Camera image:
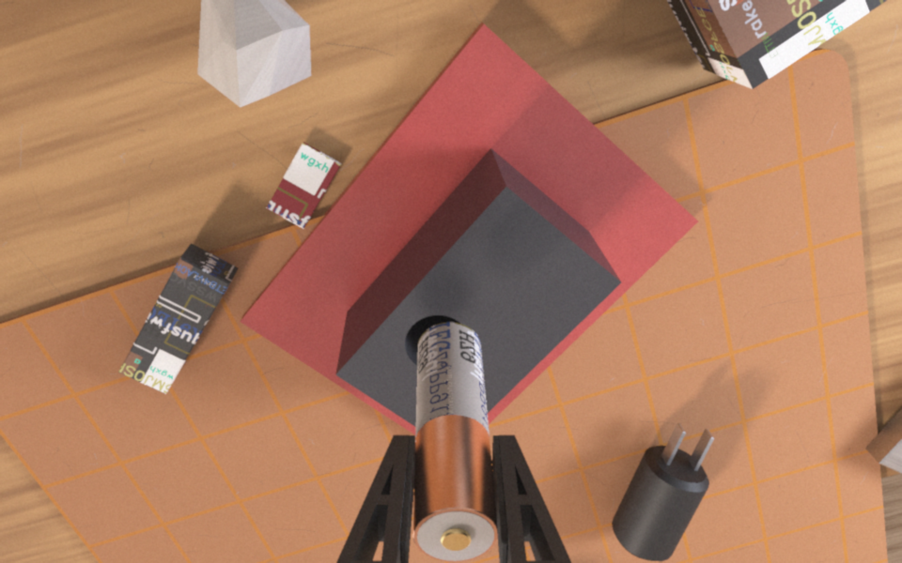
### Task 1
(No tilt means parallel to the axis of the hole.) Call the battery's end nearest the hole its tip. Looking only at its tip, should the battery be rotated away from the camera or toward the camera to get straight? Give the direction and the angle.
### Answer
Away from the camera, 8°
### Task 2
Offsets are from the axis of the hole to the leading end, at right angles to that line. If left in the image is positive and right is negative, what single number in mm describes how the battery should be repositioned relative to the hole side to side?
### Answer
+3.6 mm
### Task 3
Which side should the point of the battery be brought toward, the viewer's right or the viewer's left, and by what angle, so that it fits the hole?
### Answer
The viewer's left, 2°
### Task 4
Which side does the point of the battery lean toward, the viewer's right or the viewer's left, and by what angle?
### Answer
The viewer's right, 2°
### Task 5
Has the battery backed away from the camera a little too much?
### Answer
No
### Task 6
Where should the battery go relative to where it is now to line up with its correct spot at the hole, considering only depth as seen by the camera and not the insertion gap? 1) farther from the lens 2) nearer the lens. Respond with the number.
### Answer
1
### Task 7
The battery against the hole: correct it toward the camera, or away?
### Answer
away
